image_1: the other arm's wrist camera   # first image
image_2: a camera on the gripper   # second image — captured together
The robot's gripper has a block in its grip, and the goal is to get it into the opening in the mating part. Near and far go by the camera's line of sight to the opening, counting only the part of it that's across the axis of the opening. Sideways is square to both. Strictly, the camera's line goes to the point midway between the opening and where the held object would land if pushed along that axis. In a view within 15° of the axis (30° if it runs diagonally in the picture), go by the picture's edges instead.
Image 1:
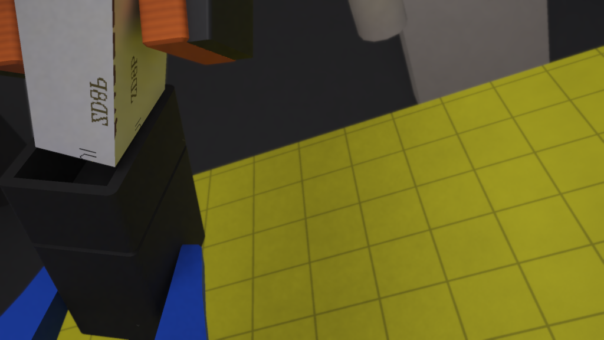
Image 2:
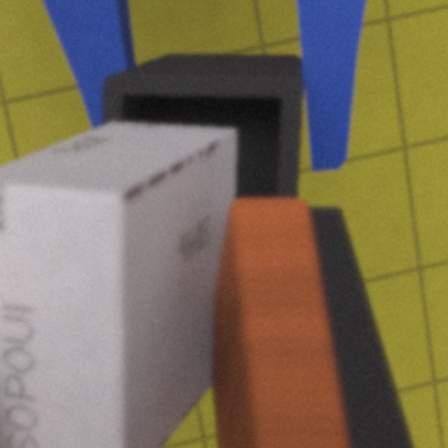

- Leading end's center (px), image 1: (106, 117)
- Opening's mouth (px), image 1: (95, 129)
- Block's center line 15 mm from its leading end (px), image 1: (104, 42)
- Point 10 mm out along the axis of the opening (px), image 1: (78, 82)
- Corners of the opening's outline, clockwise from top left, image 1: (86, 84), (163, 90), (106, 186), (13, 177)
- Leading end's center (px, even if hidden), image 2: (173, 243)
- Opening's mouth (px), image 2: (197, 228)
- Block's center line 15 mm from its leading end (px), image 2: (116, 286)
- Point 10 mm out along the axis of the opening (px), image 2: (186, 250)
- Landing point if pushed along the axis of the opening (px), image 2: (175, 238)
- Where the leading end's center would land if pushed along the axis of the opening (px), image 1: (109, 126)
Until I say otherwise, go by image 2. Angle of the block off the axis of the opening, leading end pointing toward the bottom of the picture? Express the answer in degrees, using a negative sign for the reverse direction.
-3
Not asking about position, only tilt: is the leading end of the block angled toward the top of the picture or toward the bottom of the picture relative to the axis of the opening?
Up
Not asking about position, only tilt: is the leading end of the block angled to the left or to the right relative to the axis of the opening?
Right
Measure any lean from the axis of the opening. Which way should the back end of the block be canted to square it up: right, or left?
It should be canted right.
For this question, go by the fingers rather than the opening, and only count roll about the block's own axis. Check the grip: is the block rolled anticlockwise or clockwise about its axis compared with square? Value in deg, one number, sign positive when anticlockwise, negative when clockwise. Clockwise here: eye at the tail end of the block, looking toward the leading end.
1
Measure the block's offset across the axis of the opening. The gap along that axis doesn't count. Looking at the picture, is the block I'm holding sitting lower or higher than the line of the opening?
lower
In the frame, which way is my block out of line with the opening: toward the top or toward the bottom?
bottom
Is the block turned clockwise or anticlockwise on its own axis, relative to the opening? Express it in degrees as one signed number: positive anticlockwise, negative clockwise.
0
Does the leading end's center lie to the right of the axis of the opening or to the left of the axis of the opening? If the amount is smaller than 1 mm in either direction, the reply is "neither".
Left
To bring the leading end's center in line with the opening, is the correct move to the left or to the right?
Right
